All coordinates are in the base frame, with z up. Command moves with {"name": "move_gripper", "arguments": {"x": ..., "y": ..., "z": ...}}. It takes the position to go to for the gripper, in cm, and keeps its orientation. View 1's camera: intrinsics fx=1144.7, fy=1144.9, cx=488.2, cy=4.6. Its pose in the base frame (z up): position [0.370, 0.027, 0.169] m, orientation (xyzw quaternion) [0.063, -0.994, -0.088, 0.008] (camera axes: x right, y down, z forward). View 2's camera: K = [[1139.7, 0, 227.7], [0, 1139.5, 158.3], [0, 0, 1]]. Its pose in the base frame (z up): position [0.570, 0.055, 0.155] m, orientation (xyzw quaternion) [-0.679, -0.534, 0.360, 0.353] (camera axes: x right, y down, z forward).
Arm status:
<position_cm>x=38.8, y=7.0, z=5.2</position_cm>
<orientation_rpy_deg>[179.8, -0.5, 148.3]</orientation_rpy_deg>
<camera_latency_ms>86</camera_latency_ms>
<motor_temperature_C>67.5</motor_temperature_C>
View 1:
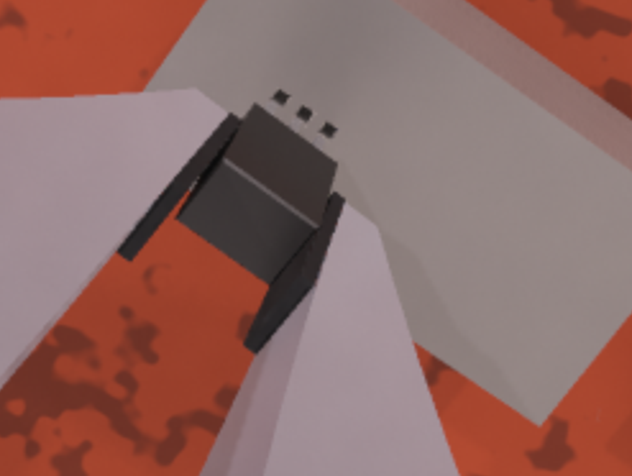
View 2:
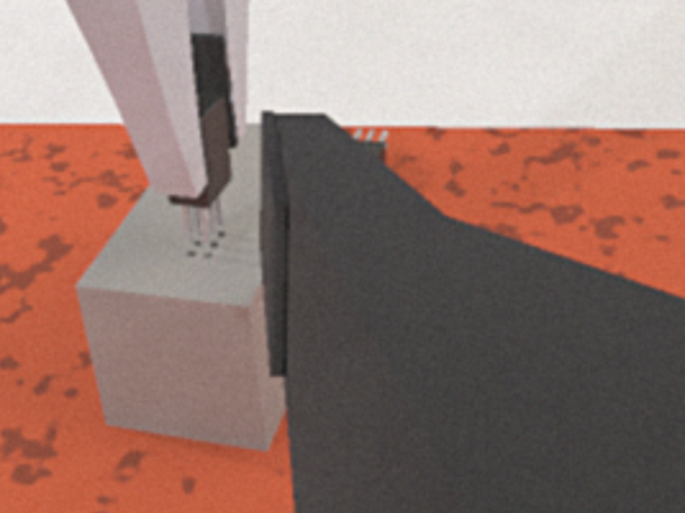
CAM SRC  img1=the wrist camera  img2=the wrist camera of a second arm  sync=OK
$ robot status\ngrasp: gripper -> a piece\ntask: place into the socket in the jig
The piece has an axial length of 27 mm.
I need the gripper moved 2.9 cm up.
{"name": "move_gripper", "arguments": {"x": 38.8, "y": 7.0, "z": 8.1}}
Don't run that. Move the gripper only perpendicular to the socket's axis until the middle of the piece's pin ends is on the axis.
{"name": "move_gripper", "arguments": {"x": 38.7, "y": 7.0, "z": 5.2}}
